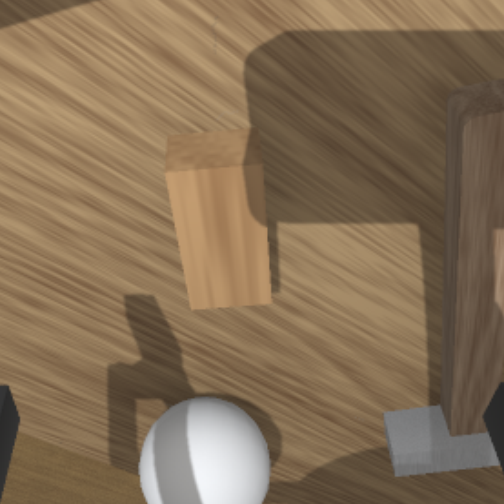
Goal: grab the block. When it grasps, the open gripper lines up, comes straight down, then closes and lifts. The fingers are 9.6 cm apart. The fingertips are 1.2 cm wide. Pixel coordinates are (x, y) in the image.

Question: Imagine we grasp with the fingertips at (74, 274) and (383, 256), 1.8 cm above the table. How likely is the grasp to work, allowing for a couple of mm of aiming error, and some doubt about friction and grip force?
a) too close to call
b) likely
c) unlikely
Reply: a
